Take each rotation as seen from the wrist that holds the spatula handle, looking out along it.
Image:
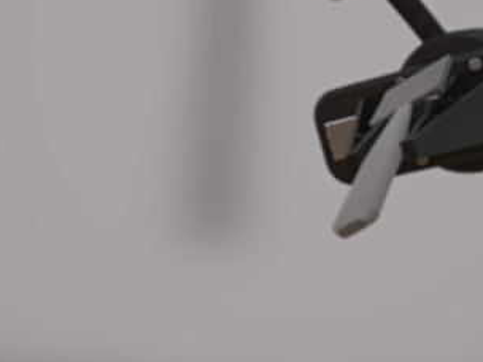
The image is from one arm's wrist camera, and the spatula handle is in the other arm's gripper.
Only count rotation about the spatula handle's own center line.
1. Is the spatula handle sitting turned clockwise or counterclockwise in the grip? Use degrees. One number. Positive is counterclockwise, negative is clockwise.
-16

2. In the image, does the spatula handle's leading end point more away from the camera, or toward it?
toward
